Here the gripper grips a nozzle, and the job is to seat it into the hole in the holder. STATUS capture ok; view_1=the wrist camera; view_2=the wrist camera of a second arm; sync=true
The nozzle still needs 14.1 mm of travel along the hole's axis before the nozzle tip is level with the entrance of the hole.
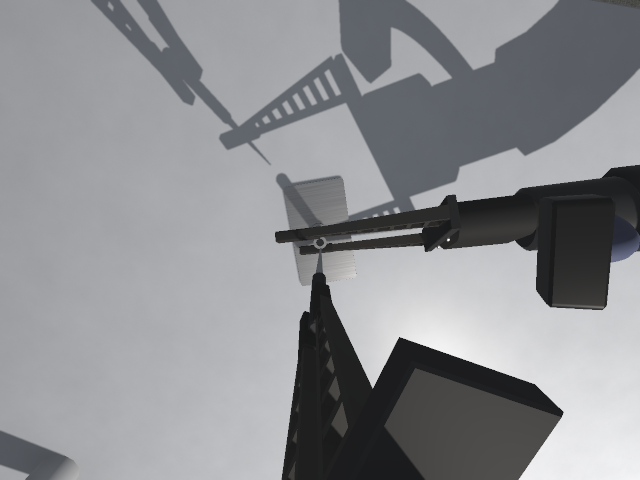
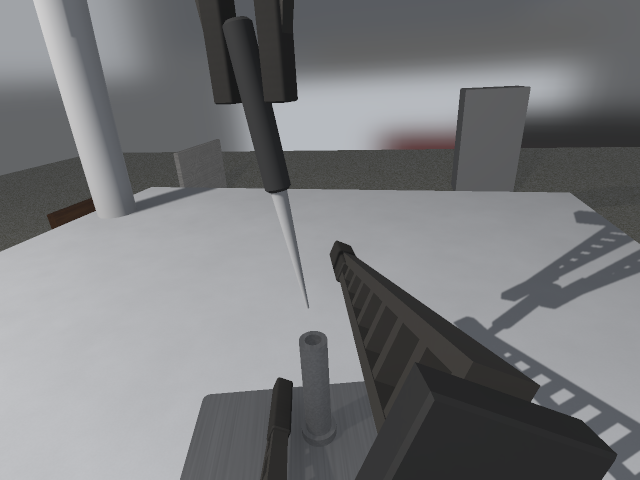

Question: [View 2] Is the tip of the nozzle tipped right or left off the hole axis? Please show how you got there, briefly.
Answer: Tip at (307, 307)
50 mm back along its center line: (273, 170)
If it were straight, that would be at (297, 169)
The difference has a component of 24.5 px left
At about 3.23 px/mm, that's 24.5 / 3.23 = 7.6 mm
Its back end leans asin(7.6 / 50) = 9° that way, so its tip points right
So: Right
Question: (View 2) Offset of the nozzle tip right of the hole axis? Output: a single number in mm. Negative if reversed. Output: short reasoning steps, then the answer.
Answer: Tip at (307, 307), hole at (313, 339)
Gap along the axis ≈ 14.1 mm
Pushed straight in, it lands at (310, 339)
Its miss has a component of 2.9 px left
Scale that way ≈ 2.67 px/mm
Offset = 2.9 / 2.67 = 1.1 mm
So: -1.1
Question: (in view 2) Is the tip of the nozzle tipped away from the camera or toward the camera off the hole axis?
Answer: Toward
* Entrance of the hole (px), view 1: (320, 242)
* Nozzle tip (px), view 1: (320, 248)
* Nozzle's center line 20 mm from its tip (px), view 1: (320, 260)
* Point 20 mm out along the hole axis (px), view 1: (320, 249)
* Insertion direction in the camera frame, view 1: [-0.03, -0.24, 0.97]
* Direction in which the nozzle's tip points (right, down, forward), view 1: [0.02, -0.39, 0.92]
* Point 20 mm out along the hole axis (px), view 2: (309, 293)
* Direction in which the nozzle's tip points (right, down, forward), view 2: [0.21, 0.92, 0.33]
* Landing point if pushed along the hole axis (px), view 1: (320, 243)
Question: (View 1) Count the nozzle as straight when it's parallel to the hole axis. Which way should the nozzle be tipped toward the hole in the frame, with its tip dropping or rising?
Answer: dropping
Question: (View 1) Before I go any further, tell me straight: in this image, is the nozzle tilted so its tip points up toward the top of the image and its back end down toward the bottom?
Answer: Yes
